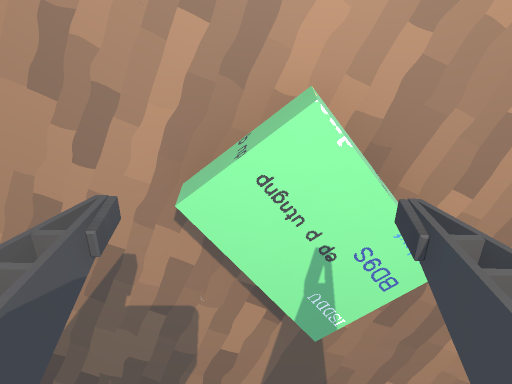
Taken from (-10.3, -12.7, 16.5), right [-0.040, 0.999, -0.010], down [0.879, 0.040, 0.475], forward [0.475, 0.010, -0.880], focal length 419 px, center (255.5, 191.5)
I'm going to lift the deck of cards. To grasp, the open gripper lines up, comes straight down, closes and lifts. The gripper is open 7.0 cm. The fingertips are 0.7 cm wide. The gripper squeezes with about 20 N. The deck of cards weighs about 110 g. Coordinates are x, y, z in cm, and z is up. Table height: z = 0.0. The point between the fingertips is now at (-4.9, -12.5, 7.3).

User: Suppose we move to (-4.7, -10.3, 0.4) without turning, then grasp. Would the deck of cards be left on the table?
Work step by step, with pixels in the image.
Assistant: Open fingertips: (226, 125) and (400, 127)
Their height above the table: 0.4 cm
Way in: clear.
The fingers overlap it by 1.5 cm from their tips.
They meet a corner or a slope.
That's too steep for friction to hold.
Answer: Yes.

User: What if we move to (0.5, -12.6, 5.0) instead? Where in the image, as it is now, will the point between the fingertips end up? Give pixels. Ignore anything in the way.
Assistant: (250, 303)

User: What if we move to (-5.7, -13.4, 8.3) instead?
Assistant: (218, 195)

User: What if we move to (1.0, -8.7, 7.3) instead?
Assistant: (369, 371)
